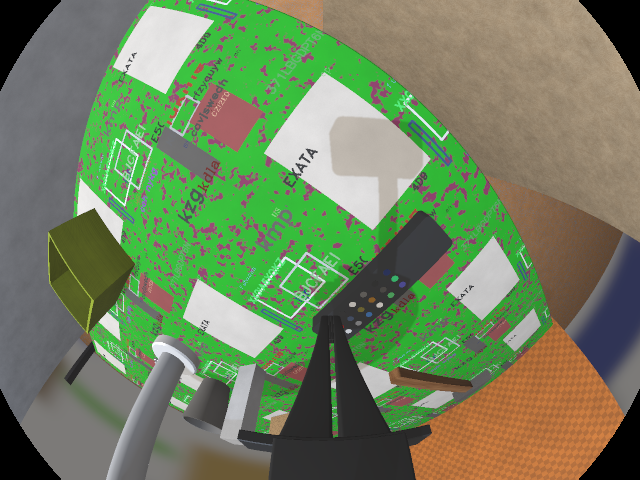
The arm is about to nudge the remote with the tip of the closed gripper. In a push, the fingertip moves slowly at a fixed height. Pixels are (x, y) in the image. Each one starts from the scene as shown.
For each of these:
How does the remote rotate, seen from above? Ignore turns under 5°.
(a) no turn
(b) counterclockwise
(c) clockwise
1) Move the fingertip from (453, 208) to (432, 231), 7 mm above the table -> a
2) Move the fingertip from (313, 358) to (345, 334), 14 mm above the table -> a
